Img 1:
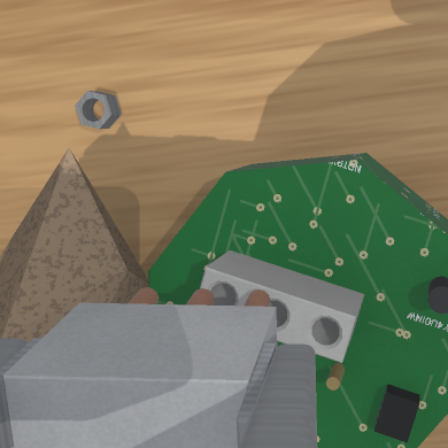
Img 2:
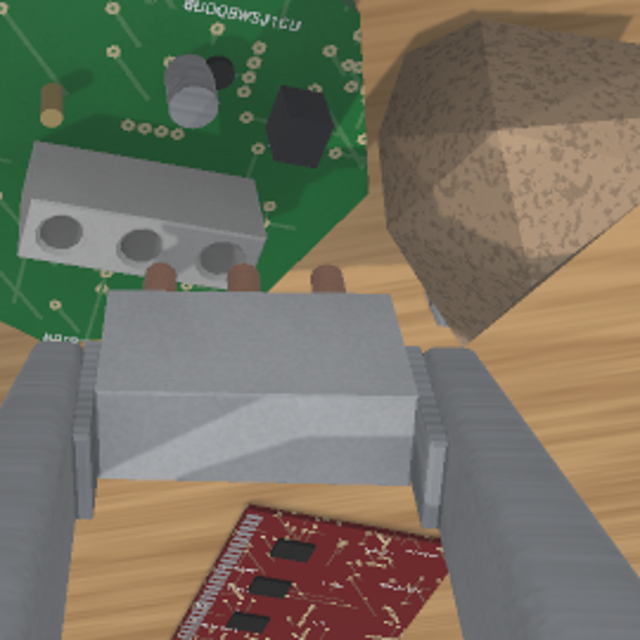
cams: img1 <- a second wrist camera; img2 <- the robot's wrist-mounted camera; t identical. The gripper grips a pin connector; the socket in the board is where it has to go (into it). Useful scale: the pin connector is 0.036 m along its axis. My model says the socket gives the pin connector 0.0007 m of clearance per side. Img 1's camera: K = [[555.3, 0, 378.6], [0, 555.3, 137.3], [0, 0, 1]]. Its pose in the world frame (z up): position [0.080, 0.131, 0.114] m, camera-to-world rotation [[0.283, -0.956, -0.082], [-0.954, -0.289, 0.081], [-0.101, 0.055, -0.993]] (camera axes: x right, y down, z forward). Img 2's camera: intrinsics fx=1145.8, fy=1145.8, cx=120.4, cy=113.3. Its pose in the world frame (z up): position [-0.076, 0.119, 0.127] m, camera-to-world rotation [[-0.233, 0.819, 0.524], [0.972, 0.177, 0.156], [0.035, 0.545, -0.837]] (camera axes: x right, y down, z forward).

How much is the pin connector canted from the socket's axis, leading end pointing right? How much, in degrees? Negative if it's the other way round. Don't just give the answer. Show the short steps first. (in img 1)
Leading end at (203, 298)
30 mm back along its center line: (144, 391)
If it were straight, that would be at (126, 362)
The difference has a component of 15.6 px right
At about 5.89 px/mm, that's 15.6 / 5.89 = 2.6 mm
Its tail end leans asin(2.6 / 30) = 5° that way, so its leading end points left
Final answer: -5
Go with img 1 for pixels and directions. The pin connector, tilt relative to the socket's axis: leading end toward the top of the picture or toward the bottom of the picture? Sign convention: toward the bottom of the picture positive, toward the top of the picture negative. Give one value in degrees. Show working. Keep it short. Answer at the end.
Leading end at (203, 298)
30 mm back along its center line: (144, 391)
If it were straight, that would be at (126, 362)
The difference has a component of 30.0 px toward the bottom of the picture
At about 6.03 px/mm, that's 30.0 / 6.03 = 5.0 mm
Its tail end leans asin(5.0 / 30) = 10° that way, so its leading end points toward the top of the picture
Final answer: -10
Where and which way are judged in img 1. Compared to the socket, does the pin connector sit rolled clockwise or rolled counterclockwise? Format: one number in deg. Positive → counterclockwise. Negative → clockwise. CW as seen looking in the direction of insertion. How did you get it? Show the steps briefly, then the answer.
Across its leading end, its midline runs from (137, 297) to (269, 299)
Matched to the socket, that would run from (138, 281) to (267, 315)
So it's rolled about 15° counterclockwise
Final answer: 15
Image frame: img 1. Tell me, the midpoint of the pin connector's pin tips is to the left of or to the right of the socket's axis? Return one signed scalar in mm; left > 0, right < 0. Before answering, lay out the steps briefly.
Leading end at (203, 298), socket at (272, 315)
Gap along the axis ≈ 2.8 mm
Pushed straight in, it lands at (208, 294)
Its miss has a component of 63.8 px left
Scale that way ≈ 4.44 px/mm
Offset = 63.8 / 4.44 = 14.4 mm
Final answer: 14.4
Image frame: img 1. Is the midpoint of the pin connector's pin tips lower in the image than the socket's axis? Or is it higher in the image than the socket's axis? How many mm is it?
4.2 mm higher
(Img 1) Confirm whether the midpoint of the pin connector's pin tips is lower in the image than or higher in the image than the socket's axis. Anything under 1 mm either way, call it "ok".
Higher
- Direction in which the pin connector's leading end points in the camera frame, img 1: [0.01, -0.22, 0.98]
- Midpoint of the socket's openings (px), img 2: (142, 248)
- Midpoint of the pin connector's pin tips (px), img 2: (243, 277)
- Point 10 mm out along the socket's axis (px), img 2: (146, 295)
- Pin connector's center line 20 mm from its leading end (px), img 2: (248, 359)
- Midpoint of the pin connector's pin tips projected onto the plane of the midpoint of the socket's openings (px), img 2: (240, 264)
